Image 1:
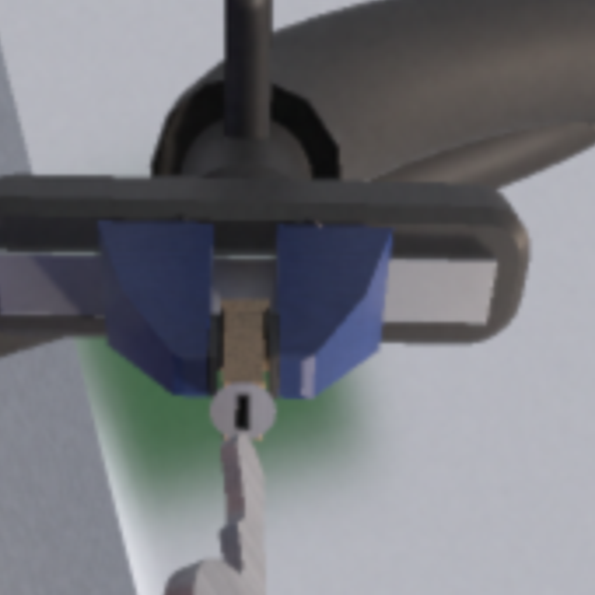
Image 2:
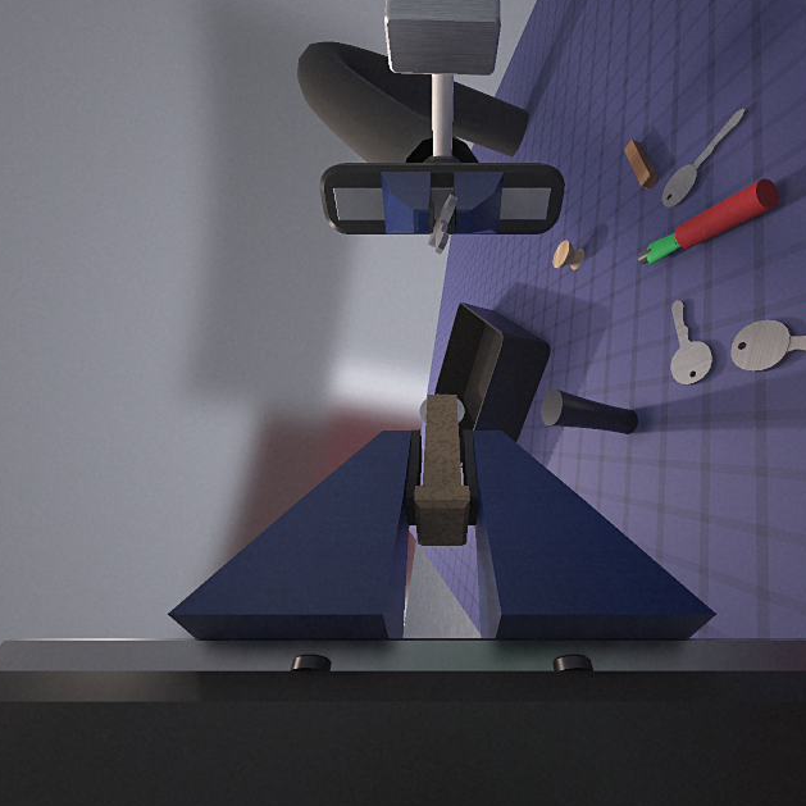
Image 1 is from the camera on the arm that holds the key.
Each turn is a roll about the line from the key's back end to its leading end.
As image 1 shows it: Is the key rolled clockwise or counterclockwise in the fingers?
Counterclockwise
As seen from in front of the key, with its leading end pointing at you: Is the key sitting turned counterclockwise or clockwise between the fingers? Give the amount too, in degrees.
28 deg clockwise
